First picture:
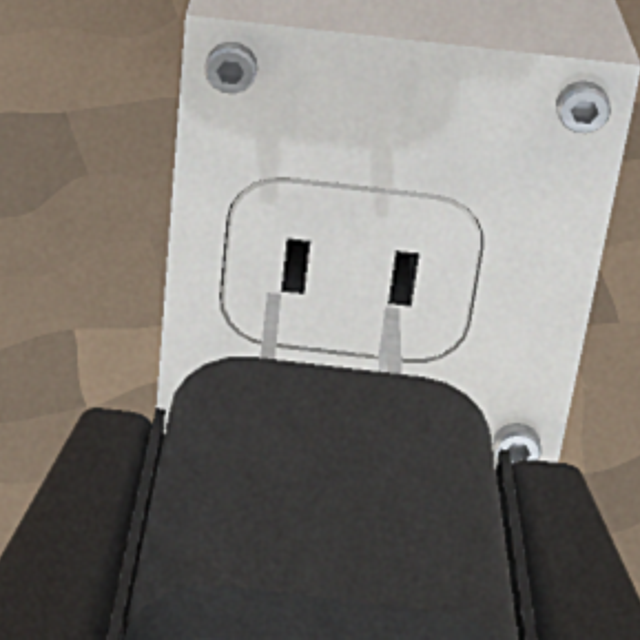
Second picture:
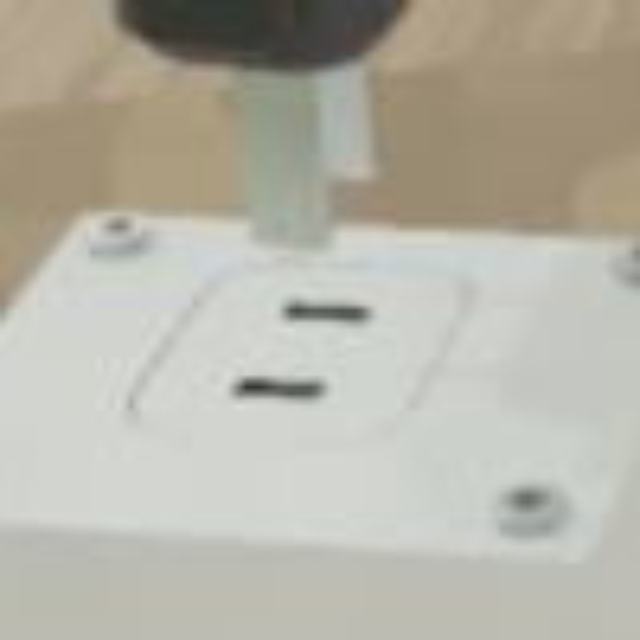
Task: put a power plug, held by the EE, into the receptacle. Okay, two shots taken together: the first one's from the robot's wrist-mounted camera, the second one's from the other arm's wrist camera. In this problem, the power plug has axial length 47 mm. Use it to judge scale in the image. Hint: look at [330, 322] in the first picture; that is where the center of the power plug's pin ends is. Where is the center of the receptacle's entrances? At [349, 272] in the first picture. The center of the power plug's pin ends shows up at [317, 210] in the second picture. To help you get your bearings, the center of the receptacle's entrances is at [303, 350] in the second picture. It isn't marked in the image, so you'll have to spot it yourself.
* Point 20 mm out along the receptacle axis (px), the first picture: [347, 399]
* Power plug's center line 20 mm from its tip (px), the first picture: [325, 462]
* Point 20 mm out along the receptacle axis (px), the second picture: [265, 123]
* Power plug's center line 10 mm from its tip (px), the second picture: [303, 94]
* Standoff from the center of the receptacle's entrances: 12 mm
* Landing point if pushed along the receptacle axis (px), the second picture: [338, 338]
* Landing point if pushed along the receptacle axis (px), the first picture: [332, 254]

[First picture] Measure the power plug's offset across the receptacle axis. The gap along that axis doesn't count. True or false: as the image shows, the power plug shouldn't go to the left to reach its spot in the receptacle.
True

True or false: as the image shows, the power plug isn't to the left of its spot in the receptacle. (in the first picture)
False

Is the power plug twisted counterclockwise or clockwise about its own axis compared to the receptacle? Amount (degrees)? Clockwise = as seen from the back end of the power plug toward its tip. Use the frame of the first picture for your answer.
0°

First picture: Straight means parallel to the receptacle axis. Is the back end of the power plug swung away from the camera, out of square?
No

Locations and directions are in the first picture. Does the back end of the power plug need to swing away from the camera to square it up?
Yes

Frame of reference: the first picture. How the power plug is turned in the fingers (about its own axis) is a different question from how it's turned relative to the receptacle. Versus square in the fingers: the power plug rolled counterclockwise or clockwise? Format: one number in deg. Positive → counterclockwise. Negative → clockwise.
0

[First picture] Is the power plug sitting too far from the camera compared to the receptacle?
No

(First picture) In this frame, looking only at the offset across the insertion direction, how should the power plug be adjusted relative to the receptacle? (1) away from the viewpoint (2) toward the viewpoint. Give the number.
1

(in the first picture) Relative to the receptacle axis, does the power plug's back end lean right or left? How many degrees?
0°

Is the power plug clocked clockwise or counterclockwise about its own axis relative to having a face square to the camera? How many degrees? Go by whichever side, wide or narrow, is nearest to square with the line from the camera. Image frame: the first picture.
Clockwise, 4°
